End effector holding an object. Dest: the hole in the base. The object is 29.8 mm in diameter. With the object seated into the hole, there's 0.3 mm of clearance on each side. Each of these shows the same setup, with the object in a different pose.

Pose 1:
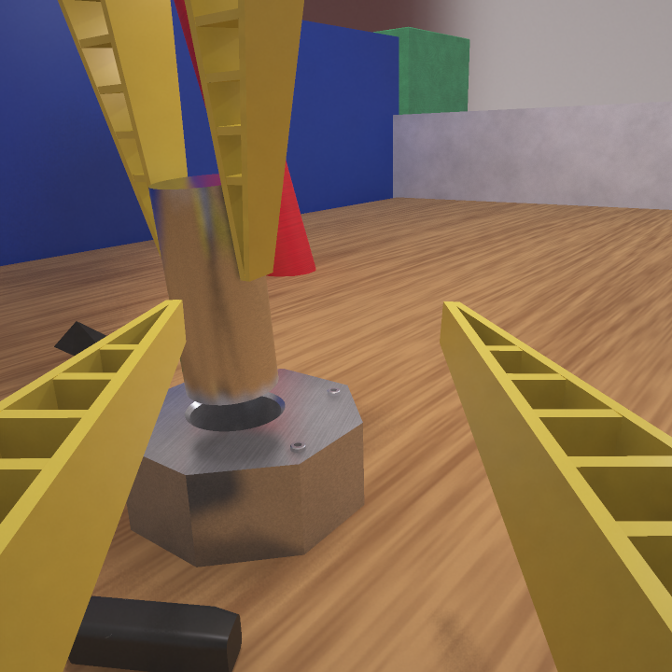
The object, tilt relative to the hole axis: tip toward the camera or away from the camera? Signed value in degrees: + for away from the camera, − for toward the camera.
3

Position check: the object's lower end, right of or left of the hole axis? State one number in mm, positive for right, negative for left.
-0.2

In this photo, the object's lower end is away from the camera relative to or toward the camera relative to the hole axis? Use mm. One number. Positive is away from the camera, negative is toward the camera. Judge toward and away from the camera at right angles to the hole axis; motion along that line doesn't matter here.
-4.2

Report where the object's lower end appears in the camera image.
[232, 383]

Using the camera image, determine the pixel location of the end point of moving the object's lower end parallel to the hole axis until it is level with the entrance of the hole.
[235, 414]

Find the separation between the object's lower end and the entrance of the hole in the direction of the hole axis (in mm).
10.9

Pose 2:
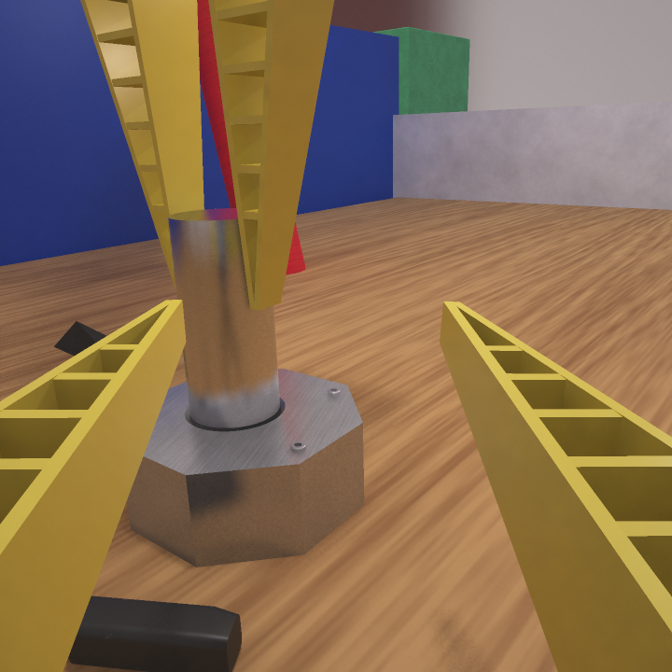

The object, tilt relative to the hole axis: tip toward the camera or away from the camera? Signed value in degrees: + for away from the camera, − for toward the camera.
0

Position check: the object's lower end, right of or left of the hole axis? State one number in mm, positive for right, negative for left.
0.0

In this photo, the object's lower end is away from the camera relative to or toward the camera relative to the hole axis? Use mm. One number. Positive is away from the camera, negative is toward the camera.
0.0

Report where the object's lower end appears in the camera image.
[235, 407]

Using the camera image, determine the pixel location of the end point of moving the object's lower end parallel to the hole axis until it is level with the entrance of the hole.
[235, 408]

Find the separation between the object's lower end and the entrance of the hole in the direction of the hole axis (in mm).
0.3

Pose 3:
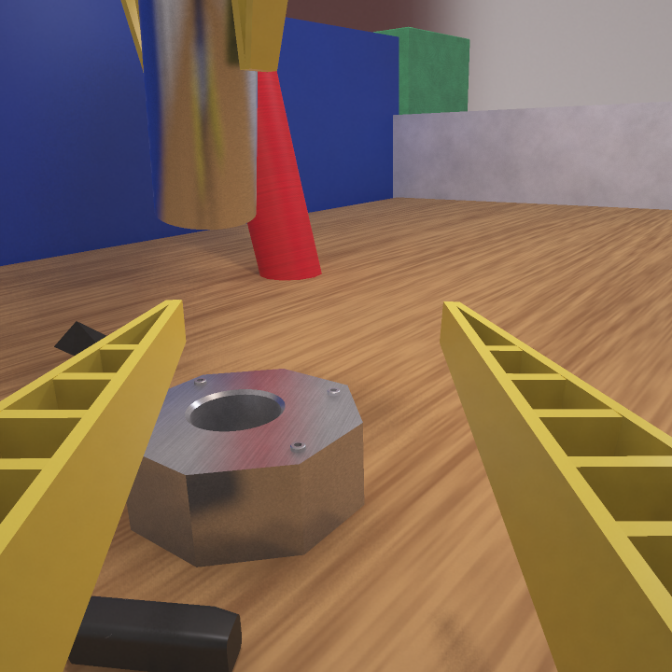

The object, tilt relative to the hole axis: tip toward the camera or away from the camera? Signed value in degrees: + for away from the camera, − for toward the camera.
14

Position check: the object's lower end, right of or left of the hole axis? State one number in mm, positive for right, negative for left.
-3.6

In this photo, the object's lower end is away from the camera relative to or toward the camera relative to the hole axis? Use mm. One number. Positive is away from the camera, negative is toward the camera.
-1.2

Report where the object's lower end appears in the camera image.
[206, 211]

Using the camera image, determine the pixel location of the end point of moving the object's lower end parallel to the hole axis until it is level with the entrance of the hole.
[224, 411]

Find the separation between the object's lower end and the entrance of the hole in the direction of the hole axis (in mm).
65.8

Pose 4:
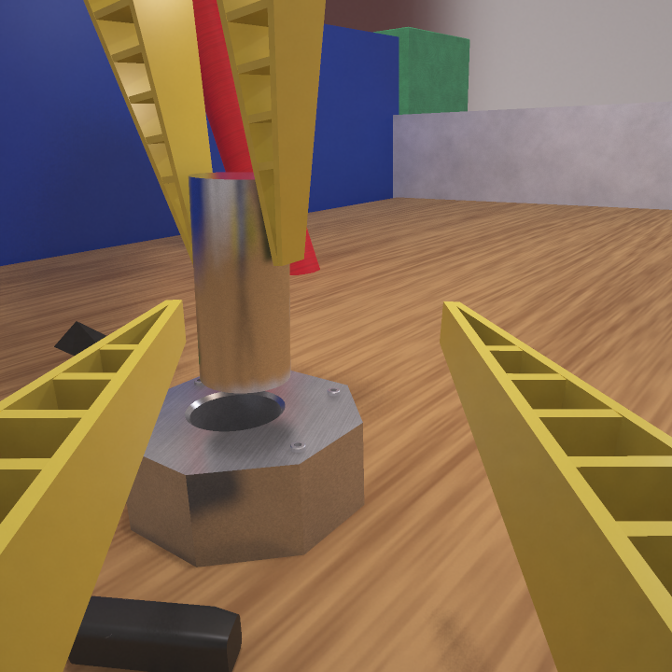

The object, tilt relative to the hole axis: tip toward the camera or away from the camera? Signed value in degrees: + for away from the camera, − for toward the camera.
1

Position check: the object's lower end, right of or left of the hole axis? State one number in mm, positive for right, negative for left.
4.3

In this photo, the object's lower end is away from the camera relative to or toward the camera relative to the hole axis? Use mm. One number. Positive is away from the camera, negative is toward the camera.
0.8

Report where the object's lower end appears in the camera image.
[245, 375]

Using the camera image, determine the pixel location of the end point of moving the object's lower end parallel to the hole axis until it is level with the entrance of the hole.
[248, 406]

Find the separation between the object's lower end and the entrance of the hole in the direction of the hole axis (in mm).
11.4

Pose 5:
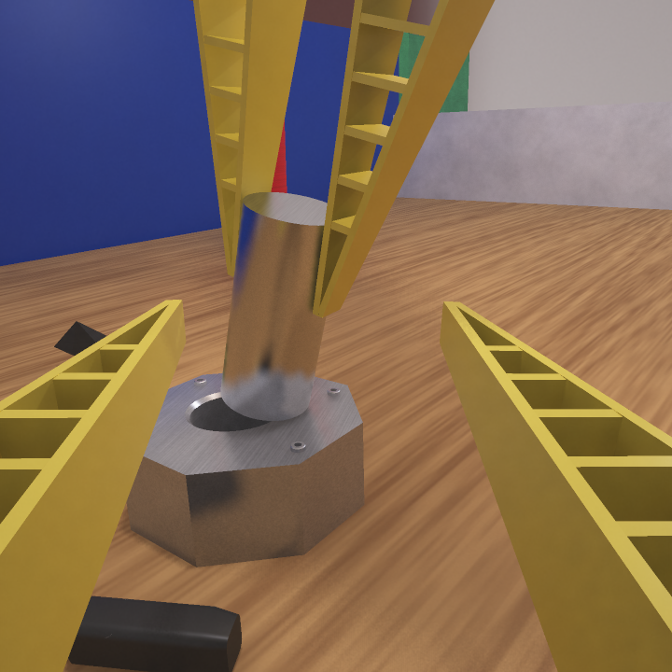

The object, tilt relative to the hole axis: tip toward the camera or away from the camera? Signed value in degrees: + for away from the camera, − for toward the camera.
11

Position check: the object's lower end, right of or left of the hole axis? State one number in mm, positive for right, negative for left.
10.3

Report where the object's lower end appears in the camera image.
[265, 394]

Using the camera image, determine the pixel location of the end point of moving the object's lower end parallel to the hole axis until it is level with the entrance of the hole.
[266, 407]

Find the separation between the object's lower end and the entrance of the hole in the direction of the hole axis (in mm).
4.7

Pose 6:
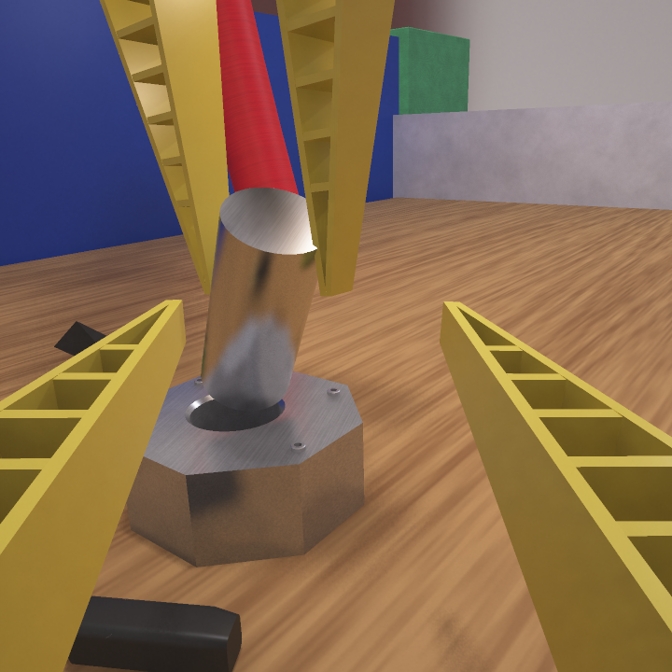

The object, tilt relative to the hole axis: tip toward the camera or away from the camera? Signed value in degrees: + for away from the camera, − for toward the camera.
29

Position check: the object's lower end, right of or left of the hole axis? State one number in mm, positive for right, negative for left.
4.3

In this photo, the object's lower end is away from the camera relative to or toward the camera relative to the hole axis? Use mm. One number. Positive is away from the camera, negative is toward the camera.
3.9

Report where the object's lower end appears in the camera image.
[245, 375]

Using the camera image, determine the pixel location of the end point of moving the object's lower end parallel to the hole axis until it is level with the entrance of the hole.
[247, 402]

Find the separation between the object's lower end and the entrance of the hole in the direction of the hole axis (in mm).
10.0

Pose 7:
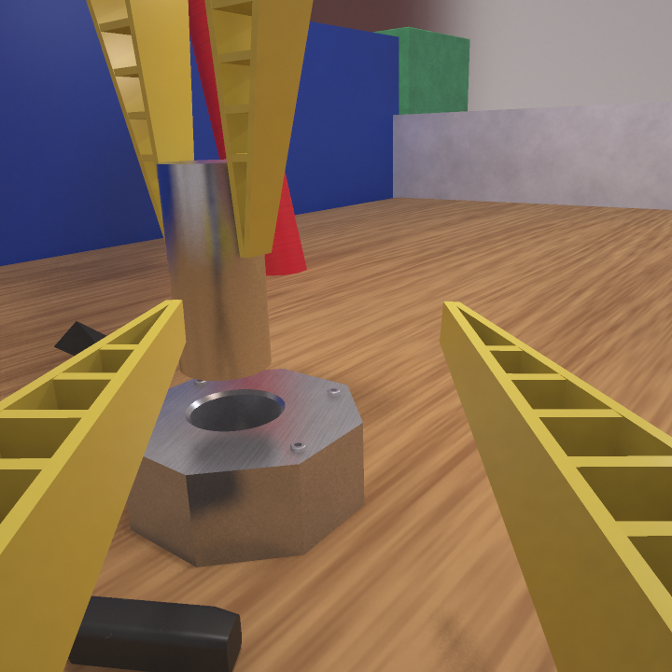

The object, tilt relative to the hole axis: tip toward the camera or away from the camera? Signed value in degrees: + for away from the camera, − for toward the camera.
0

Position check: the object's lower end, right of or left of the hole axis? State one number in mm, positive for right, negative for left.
-1.7

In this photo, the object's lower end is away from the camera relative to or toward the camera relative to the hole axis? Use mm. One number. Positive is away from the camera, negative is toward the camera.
1.9

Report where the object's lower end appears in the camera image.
[226, 363]

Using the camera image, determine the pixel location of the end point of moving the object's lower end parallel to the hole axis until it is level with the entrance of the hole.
[230, 407]

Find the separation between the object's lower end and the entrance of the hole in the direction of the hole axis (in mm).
15.6

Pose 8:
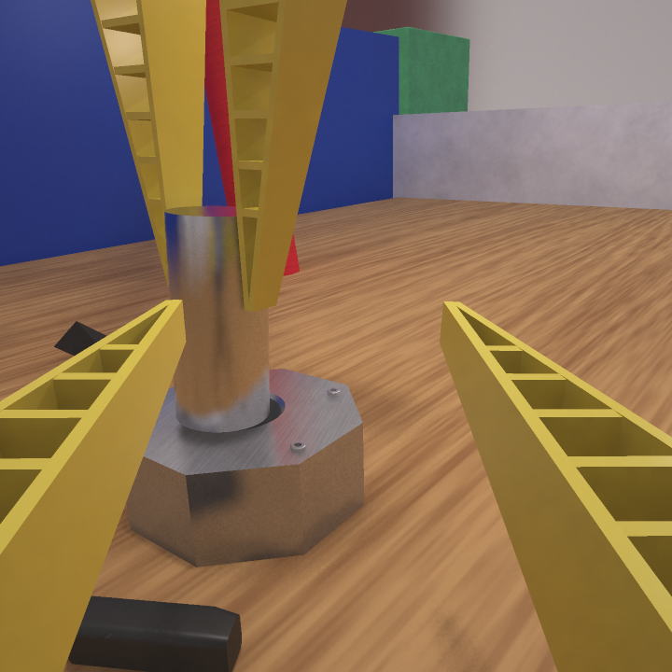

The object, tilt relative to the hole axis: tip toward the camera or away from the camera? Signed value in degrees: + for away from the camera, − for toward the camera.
0

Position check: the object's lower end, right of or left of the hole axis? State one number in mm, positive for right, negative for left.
-4.0

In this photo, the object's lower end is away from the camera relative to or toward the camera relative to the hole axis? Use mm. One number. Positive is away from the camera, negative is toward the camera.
-5.9

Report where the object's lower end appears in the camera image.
[223, 412]

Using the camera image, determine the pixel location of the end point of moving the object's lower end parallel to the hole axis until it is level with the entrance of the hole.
[224, 417]

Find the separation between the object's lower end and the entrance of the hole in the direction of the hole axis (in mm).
2.0
